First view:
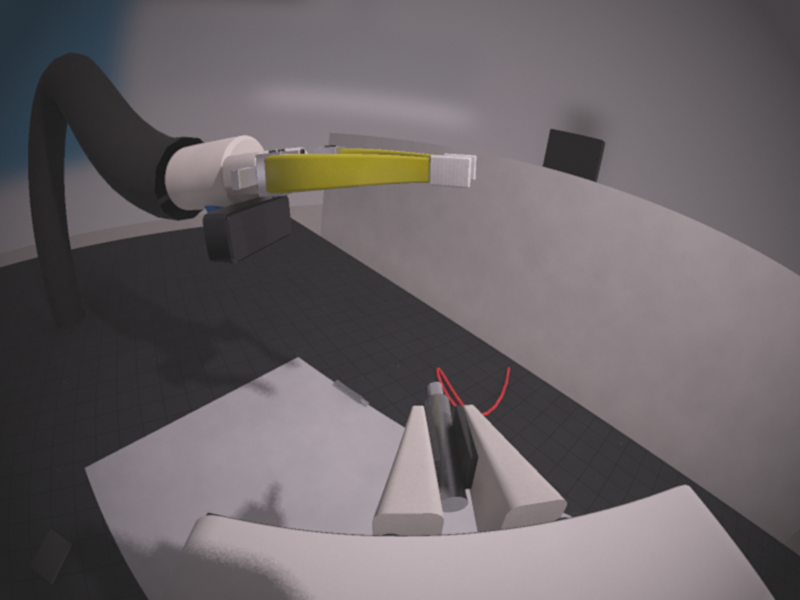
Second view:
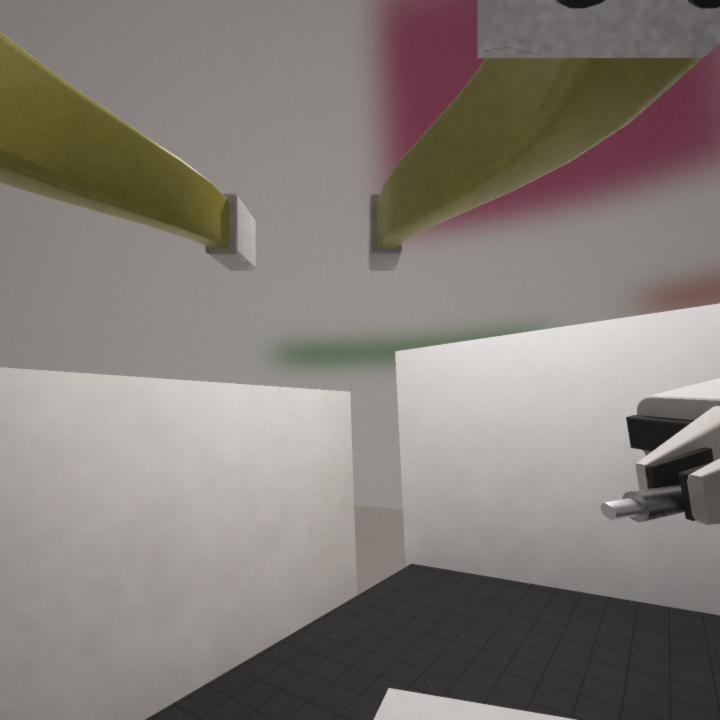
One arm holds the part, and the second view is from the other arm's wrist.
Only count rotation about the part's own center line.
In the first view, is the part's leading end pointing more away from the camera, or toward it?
Away

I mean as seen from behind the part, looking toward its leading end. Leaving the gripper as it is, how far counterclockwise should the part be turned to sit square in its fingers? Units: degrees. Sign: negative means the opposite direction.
-16
